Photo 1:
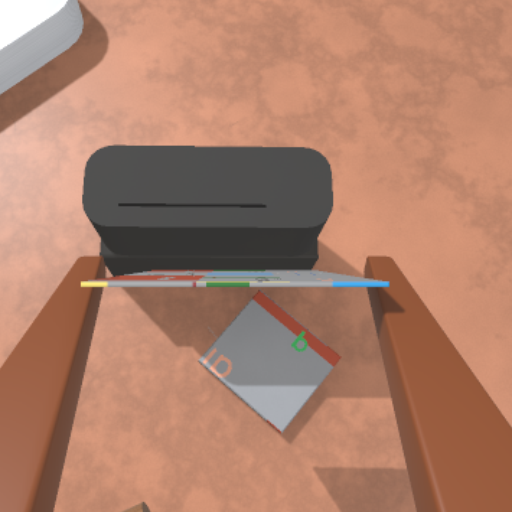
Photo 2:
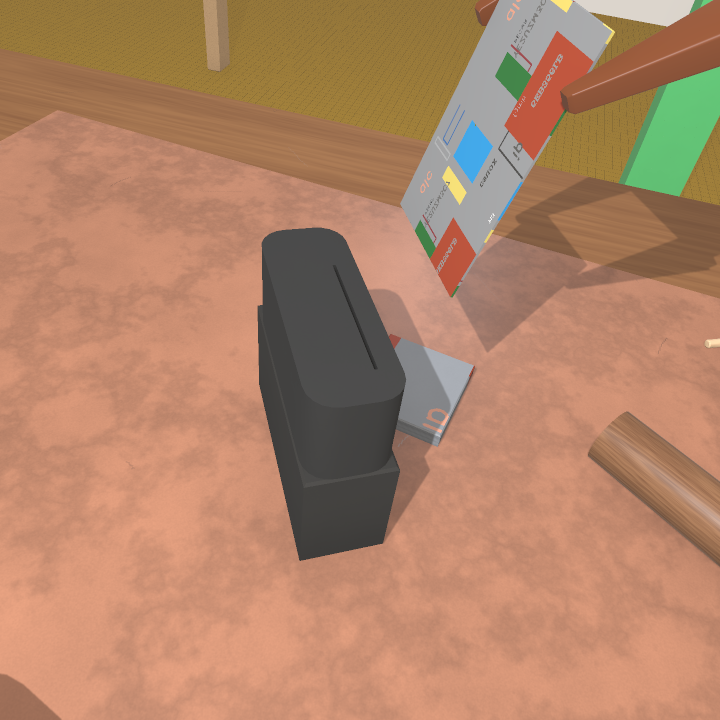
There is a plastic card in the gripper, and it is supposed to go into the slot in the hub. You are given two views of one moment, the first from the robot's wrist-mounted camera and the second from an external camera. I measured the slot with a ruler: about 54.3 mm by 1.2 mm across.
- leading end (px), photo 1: (235,271)
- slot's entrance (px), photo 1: (192,205)
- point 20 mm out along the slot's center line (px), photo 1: (190,182)
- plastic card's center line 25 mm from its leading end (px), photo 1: (235,274)
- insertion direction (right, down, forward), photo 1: [-0.03, 0.29, 0.96]
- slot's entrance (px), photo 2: (353,312)
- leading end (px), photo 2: (424,247)
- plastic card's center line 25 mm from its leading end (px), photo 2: (457,186)
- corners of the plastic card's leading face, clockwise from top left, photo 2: (400,206), (403,206), (450,295), (448,294)
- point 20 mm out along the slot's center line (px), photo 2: (358,265)
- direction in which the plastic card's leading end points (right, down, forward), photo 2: [-0.37, 0.69, 0.62]
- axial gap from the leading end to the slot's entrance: 13.4 mm
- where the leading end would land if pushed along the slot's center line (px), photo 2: (418,277)
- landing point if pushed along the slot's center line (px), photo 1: (233,281)
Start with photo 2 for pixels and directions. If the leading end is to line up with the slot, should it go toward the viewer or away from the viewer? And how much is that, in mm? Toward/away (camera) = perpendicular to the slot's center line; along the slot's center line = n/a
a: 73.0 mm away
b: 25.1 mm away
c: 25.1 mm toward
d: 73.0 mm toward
c
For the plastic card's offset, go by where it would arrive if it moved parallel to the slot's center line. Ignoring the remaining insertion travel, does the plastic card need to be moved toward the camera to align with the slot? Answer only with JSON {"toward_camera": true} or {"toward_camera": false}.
{"toward_camera": true}
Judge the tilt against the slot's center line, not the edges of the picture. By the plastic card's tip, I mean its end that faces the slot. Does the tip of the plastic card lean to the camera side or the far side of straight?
It leans to the camera side, by 5°.
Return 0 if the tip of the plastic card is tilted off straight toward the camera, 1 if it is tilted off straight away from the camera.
0
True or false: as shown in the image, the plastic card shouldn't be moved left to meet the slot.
False
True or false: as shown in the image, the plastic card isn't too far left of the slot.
True
